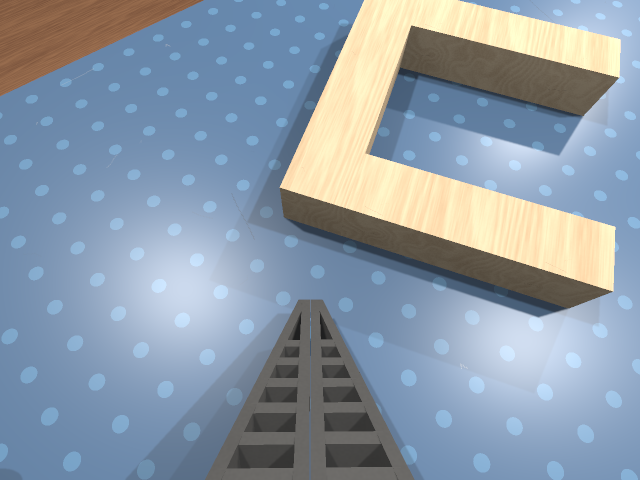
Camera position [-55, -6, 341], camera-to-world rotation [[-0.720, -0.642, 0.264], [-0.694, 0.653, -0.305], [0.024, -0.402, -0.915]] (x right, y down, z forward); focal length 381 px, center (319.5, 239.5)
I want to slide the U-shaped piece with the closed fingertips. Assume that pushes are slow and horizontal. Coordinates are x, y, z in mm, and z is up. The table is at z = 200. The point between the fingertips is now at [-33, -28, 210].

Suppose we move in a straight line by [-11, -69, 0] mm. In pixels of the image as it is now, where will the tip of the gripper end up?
[453, 205]

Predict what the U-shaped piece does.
It slides, and turns counterclockwise by about 15° (seen from above).
